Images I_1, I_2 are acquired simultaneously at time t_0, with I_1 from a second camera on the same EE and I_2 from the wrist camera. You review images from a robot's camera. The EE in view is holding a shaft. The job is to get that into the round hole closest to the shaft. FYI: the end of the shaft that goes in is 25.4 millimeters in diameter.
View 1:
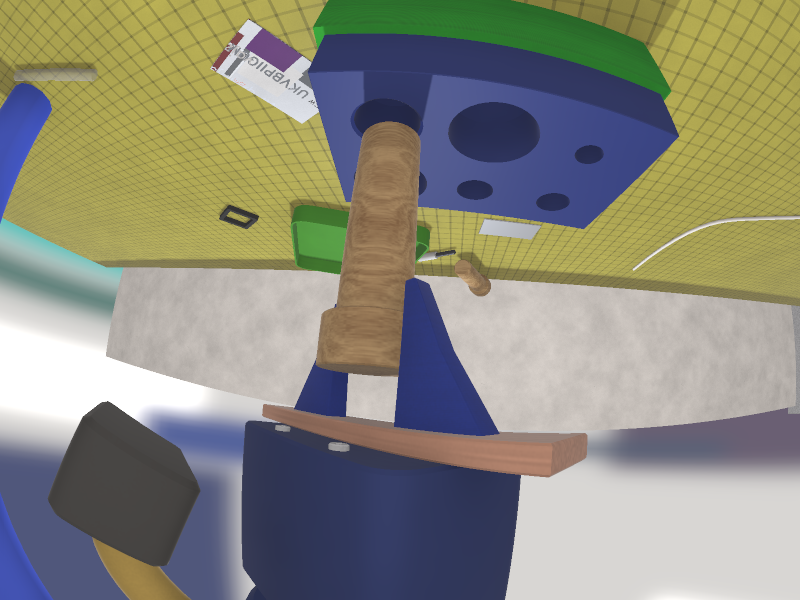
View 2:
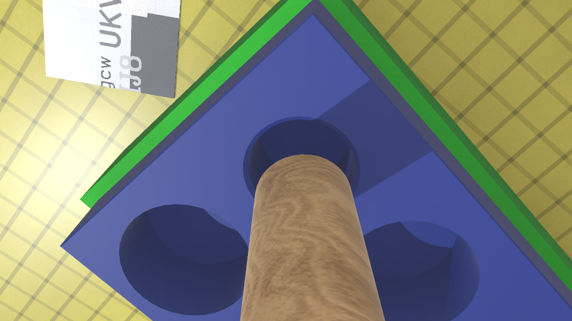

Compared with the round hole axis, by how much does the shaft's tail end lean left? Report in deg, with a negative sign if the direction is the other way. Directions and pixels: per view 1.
-1
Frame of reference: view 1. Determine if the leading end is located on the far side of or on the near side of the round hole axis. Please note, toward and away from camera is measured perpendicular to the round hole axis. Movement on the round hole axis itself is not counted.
far side
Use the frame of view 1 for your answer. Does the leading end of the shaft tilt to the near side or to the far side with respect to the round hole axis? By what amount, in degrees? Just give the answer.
far side, 4°
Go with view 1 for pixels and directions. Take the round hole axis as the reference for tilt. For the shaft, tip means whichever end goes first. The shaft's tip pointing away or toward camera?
away
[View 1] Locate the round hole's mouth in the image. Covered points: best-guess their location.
(386, 124)
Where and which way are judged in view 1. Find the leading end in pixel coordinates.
(391, 140)
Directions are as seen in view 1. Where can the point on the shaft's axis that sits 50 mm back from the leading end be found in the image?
(381, 239)
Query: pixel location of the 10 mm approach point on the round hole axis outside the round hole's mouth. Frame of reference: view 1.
(383, 140)
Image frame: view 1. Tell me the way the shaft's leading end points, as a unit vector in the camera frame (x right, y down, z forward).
[0.06, -0.95, 0.30]
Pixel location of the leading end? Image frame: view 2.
(303, 195)
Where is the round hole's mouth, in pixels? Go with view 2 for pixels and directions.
(301, 171)
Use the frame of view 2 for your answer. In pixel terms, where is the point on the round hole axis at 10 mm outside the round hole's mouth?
(299, 188)
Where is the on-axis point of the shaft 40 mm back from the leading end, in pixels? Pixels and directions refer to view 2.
(309, 291)
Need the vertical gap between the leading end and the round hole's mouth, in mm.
8 mm
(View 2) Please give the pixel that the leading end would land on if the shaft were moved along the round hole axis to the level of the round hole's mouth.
(304, 181)
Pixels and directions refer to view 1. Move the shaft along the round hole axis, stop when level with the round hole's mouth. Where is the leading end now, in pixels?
(393, 126)
